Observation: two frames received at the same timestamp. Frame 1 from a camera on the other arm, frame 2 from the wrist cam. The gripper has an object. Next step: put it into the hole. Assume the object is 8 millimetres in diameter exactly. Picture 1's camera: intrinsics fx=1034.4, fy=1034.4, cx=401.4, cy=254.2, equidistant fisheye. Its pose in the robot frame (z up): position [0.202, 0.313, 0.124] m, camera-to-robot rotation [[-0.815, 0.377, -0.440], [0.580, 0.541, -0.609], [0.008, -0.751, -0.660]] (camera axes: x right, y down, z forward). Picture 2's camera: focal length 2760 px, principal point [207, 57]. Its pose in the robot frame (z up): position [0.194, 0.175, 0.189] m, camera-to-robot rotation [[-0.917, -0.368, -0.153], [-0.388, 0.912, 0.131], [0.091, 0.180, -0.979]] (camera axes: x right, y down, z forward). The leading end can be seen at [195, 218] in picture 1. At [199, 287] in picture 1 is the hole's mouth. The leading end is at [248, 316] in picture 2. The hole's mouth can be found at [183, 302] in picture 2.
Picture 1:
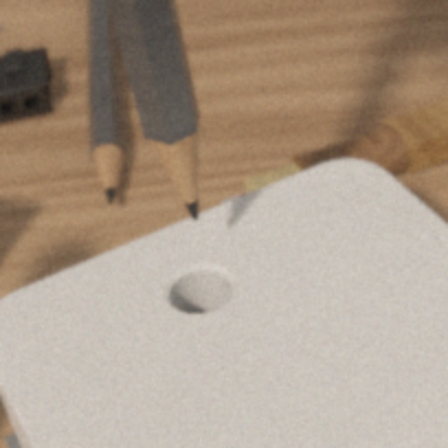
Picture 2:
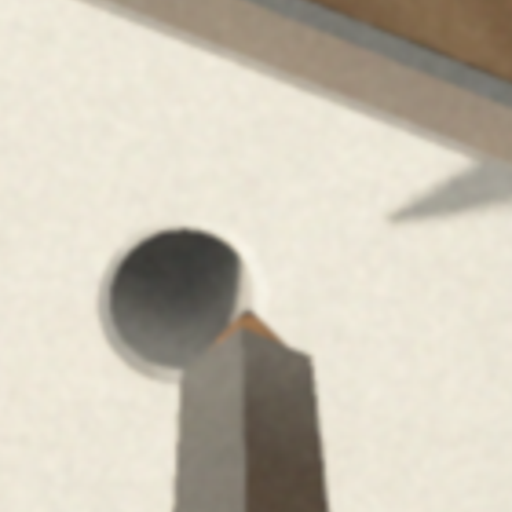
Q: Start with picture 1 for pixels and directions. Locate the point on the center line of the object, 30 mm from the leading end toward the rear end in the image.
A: [150, 36]
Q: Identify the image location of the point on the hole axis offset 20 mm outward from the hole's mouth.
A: [181, 173]
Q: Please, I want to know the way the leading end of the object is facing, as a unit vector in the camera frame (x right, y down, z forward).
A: [0.05, 0.70, 0.72]
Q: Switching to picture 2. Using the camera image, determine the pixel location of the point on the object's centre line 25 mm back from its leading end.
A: [252, 452]
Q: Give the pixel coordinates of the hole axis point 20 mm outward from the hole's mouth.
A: [213, 400]
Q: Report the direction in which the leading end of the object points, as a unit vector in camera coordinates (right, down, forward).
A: [0.01, -0.17, 0.98]
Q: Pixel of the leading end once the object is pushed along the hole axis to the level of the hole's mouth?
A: [231, 273]
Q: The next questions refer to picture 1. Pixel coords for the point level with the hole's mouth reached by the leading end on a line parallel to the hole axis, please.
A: [203, 271]
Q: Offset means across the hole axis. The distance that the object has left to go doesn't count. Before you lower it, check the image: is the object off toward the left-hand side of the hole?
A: No
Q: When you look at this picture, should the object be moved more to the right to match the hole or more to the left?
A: left
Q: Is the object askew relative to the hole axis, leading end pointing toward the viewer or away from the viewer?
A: away
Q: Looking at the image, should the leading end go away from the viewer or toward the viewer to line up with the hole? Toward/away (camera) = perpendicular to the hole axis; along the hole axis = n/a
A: toward
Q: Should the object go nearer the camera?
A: Yes
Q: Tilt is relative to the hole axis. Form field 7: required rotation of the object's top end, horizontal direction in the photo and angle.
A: Right, 4°
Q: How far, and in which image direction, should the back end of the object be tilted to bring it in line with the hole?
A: 4° to the right
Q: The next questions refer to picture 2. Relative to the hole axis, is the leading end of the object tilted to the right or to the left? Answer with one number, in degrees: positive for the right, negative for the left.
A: 5
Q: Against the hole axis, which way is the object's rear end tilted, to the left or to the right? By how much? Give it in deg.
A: left, 5°
